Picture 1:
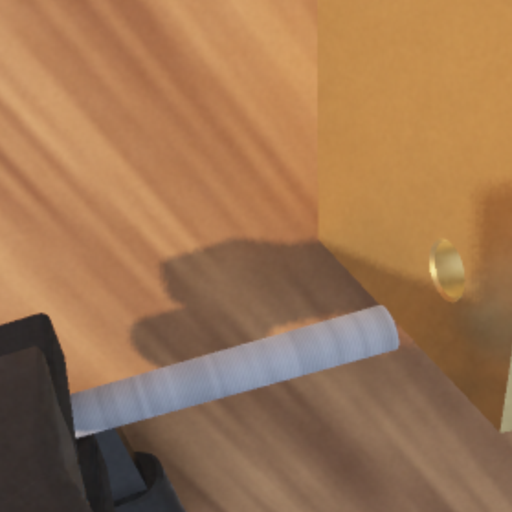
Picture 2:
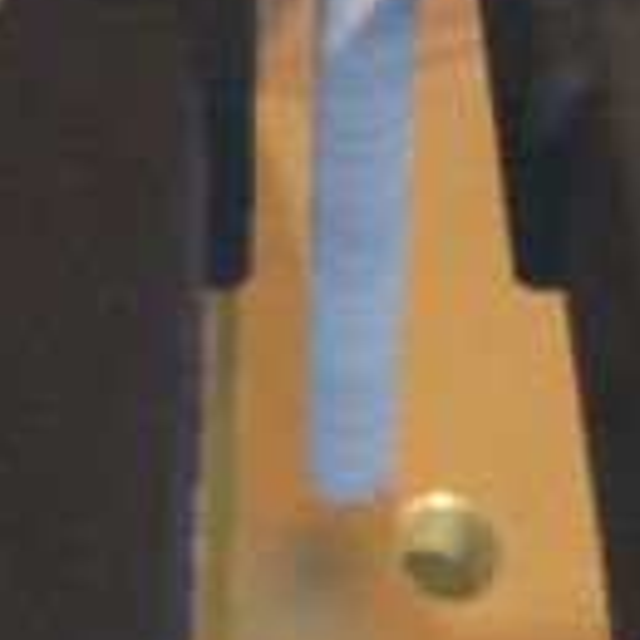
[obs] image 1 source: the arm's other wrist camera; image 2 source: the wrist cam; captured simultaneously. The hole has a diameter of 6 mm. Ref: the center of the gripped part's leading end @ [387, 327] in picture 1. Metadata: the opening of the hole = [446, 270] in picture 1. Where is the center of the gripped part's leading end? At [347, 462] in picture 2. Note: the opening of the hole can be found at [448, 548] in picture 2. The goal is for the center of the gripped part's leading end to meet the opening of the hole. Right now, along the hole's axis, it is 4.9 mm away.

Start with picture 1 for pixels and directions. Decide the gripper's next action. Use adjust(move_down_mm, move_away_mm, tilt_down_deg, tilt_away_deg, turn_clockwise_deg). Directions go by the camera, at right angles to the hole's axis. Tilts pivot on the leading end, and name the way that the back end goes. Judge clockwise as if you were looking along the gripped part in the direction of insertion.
adjust(-4.8, -5.0, -6, -5, 0)
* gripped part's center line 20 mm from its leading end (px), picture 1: [207, 378]
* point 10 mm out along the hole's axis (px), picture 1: [347, 288]
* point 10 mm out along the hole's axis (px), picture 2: [482, 440]
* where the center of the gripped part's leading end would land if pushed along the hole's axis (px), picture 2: [333, 514]
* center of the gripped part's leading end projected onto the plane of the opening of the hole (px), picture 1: [434, 318]
